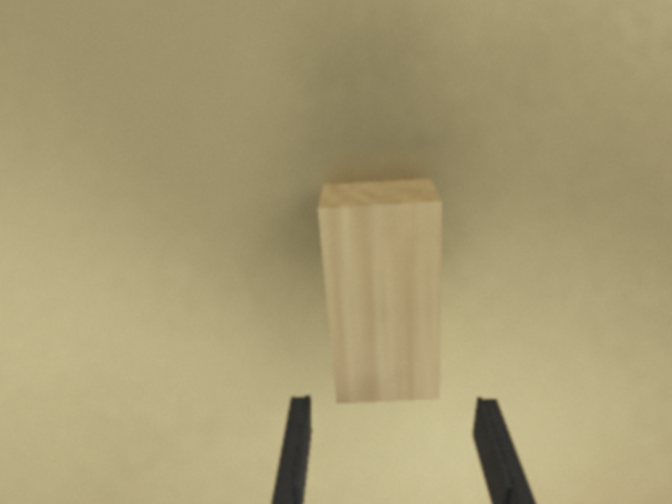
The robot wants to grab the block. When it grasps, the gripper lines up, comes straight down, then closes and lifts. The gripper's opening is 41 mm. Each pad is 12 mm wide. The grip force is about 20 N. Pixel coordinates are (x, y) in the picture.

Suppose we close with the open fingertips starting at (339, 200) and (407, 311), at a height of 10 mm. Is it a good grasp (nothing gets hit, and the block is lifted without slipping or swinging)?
No
